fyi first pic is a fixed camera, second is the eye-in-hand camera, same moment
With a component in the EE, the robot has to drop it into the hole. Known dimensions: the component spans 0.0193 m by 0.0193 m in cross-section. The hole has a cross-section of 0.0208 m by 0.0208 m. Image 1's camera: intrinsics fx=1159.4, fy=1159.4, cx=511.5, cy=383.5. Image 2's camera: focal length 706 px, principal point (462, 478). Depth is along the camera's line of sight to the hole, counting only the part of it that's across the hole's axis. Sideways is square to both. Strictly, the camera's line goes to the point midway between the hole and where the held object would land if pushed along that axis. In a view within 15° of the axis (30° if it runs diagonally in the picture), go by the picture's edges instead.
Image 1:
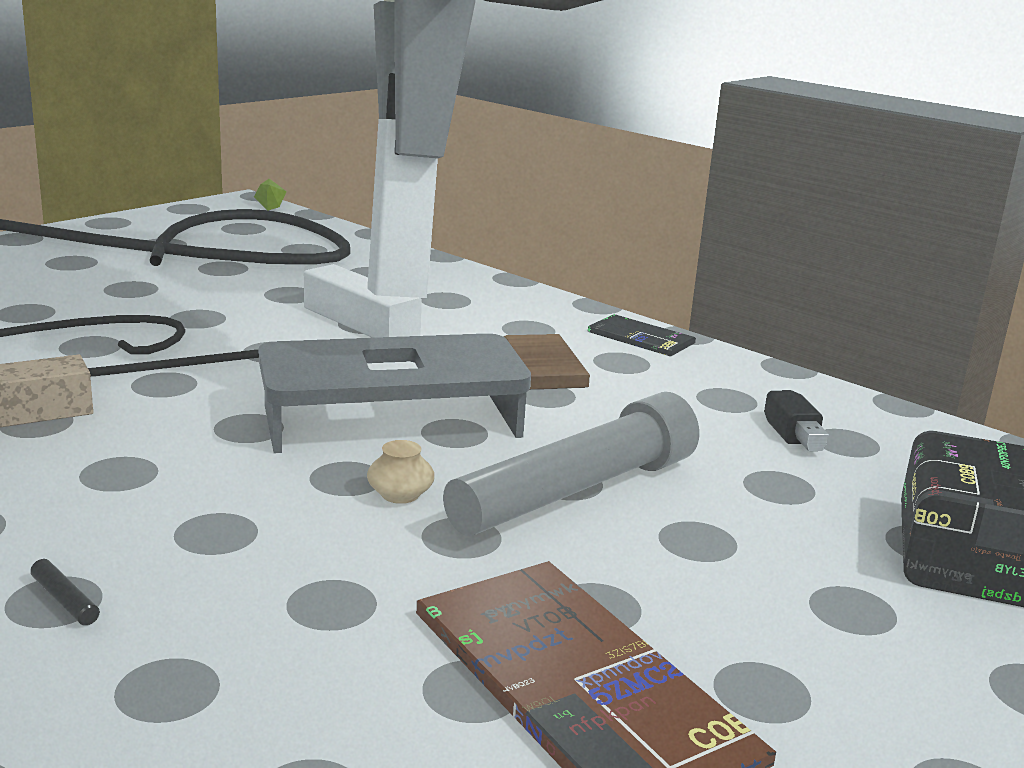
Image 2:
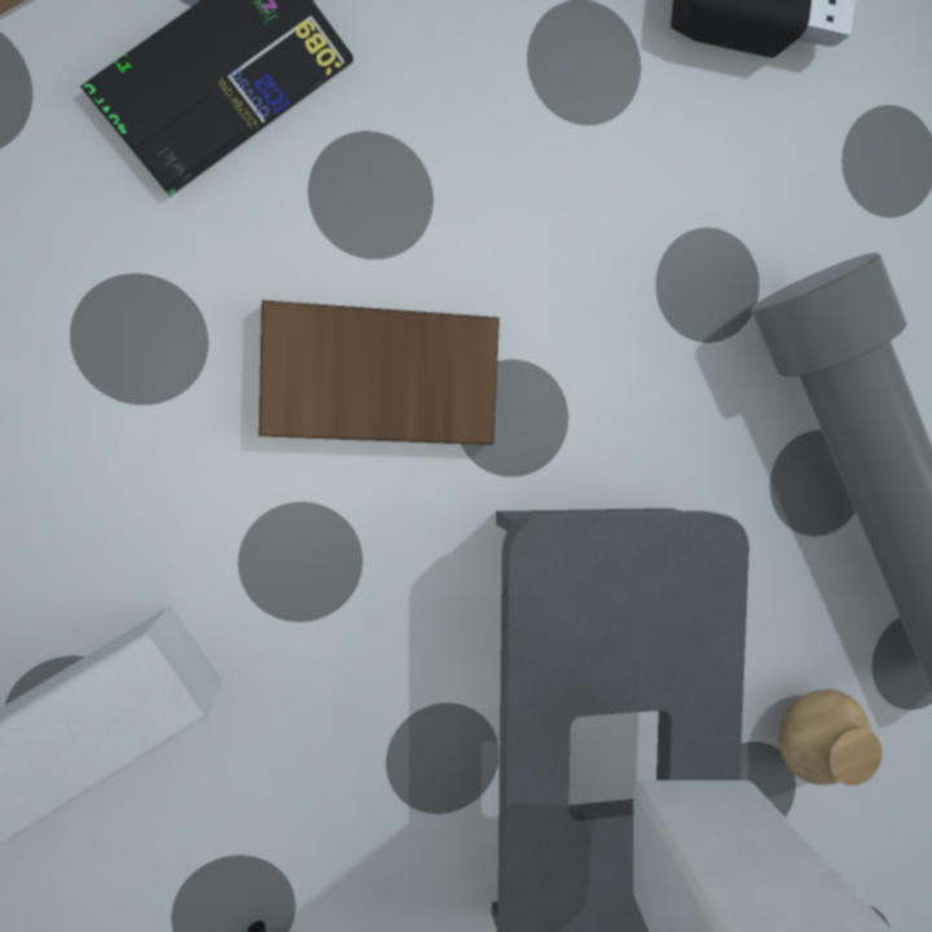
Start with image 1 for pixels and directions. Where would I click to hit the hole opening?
(392, 358)

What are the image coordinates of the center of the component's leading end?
(396, 293)

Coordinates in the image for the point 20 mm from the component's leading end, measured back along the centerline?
(400, 238)

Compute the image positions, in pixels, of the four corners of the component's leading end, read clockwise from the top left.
(366, 288), (417, 290), (427, 298), (375, 295)

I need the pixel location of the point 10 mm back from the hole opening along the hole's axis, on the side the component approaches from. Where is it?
(393, 334)

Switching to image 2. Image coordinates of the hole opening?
(620, 765)

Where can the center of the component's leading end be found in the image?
(694, 841)

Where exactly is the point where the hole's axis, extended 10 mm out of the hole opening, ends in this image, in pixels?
(643, 792)

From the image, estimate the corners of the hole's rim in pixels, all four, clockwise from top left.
(570, 717), (672, 709), (668, 811), (568, 822)

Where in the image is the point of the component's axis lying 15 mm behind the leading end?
(731, 898)

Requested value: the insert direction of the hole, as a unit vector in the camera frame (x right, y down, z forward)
[-0.18, -0.08, 0.98]

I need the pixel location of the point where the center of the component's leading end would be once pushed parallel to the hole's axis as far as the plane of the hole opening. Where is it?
(625, 761)

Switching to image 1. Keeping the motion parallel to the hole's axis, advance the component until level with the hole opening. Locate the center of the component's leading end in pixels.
(395, 359)

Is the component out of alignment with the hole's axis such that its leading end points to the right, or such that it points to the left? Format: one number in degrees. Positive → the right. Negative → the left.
-3

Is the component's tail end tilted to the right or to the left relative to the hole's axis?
Right

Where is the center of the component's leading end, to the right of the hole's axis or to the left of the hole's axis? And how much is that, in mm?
0.8 mm right

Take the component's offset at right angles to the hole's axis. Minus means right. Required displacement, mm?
0.8 mm

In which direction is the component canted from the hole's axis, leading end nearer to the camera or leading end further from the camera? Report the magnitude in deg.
11° nearer

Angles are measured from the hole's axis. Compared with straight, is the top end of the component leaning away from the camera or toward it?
Away

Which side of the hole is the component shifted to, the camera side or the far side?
The camera side, 0.9 mm.

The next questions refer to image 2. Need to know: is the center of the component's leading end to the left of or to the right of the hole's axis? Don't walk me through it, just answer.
Right
